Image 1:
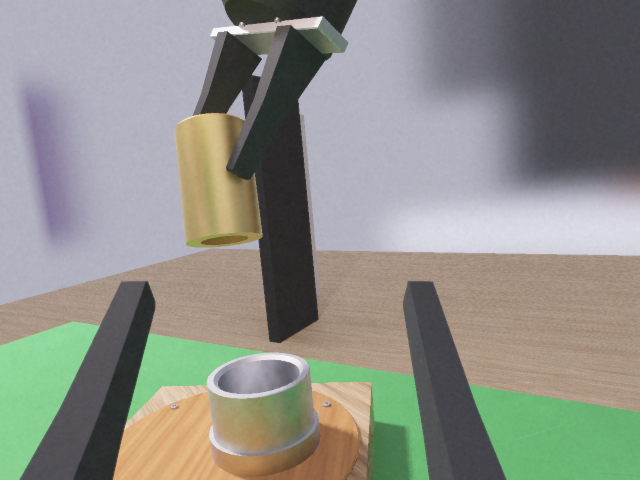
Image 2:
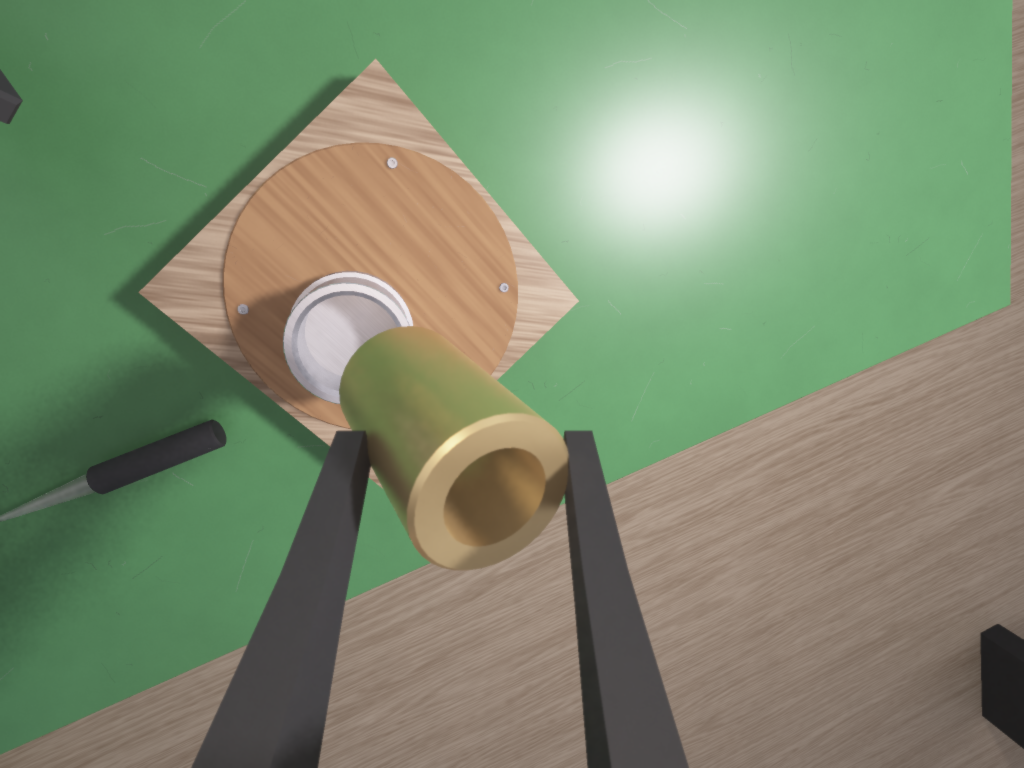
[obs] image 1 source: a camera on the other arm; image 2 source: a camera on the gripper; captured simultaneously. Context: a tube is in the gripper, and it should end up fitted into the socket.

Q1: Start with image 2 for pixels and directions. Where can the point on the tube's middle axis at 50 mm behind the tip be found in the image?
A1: (474, 471)
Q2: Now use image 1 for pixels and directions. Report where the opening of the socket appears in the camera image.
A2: (258, 372)
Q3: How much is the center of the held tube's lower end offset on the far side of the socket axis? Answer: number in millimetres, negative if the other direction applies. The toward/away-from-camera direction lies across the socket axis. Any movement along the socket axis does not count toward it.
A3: 16.4
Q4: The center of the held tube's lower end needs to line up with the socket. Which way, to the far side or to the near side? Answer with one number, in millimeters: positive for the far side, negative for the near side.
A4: -16.4
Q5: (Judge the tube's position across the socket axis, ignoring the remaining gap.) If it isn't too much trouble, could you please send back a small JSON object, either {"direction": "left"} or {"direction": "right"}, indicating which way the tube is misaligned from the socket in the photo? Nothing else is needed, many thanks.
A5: {"direction": "left"}
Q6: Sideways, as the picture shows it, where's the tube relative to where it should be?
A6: Too far left
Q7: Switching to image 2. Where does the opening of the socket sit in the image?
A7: (350, 346)
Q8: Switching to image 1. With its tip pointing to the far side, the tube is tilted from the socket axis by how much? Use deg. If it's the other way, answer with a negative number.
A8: -17.2
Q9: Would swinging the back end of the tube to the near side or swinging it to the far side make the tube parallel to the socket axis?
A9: near side
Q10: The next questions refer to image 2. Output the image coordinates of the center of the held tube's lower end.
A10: (404, 387)
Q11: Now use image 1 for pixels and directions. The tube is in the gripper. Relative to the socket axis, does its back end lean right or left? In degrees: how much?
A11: 0.0°
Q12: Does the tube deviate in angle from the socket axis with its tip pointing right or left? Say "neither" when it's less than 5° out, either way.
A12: neither
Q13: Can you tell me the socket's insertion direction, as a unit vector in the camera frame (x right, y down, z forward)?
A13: [0.09, 0.98, 0.15]
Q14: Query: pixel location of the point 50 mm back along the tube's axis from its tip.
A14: (214, 148)
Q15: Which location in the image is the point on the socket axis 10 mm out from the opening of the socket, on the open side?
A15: (256, 353)
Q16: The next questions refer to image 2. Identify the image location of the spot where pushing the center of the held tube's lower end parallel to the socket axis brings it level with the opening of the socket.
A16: (396, 343)
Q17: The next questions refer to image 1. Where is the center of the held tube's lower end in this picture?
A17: (224, 240)
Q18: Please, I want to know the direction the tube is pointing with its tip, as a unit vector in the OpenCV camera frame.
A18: [0.14, 0.98, -0.15]
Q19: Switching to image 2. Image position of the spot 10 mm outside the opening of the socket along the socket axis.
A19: (348, 351)
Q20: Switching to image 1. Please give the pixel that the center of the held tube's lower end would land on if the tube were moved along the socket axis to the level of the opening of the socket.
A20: (239, 362)
